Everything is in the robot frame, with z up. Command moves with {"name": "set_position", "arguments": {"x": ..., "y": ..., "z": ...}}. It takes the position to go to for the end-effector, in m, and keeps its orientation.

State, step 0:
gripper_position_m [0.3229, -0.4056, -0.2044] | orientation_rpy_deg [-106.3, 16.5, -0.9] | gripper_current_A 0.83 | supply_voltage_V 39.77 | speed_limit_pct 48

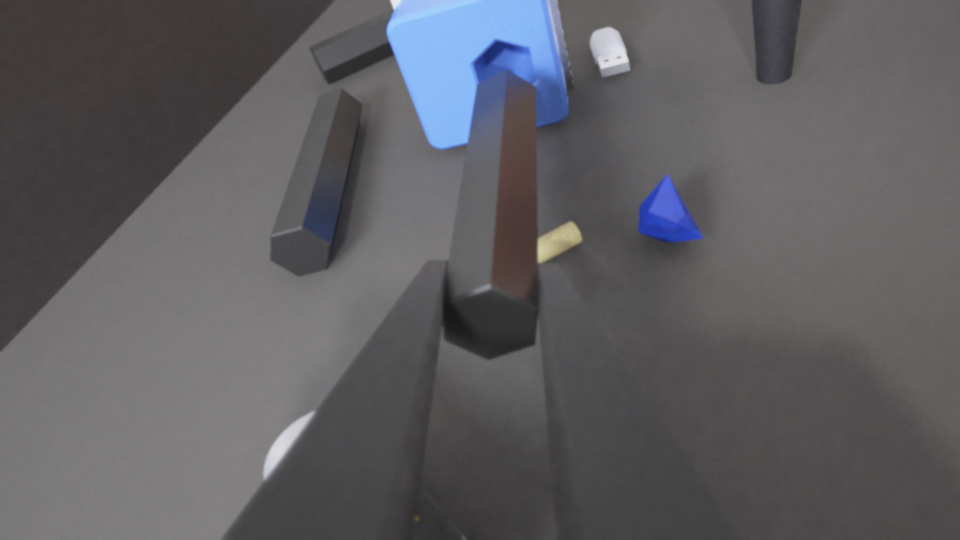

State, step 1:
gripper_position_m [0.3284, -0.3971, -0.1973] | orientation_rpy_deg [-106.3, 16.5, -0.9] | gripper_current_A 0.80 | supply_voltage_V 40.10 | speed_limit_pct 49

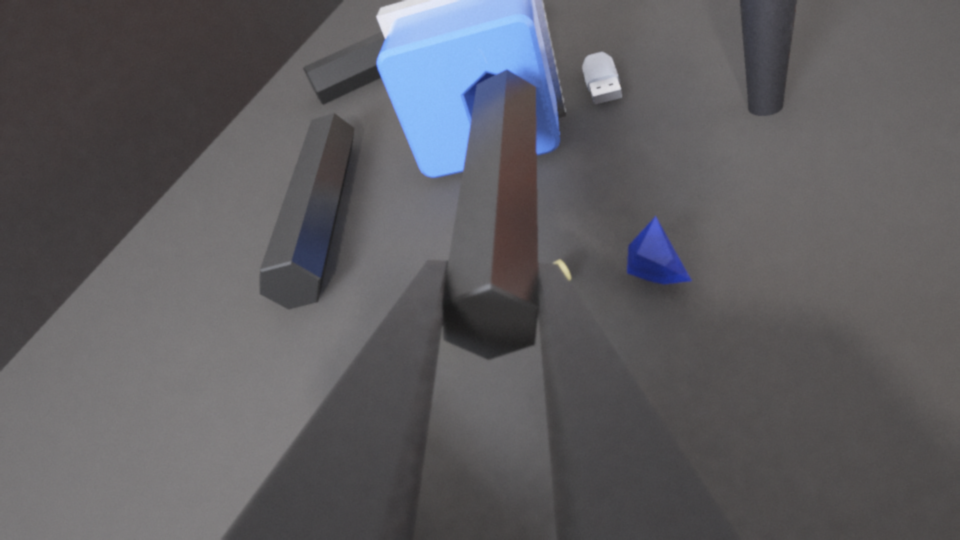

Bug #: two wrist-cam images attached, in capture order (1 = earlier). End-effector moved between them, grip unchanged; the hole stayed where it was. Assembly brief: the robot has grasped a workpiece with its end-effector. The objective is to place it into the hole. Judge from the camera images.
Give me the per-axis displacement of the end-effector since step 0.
[0.0055, 0.0085, 0.0071]

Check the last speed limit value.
49%
